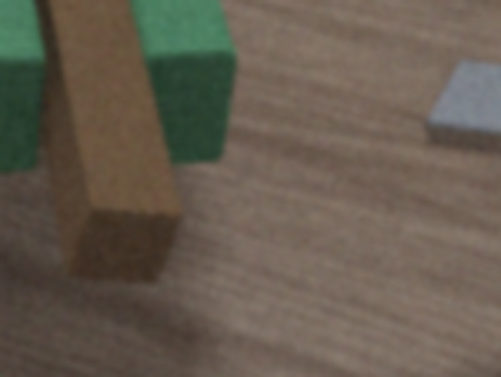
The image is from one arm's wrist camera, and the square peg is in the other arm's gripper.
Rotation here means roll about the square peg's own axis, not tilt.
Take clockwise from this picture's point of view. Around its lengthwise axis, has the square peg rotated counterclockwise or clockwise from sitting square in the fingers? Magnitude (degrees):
clockwise, 11 degrees
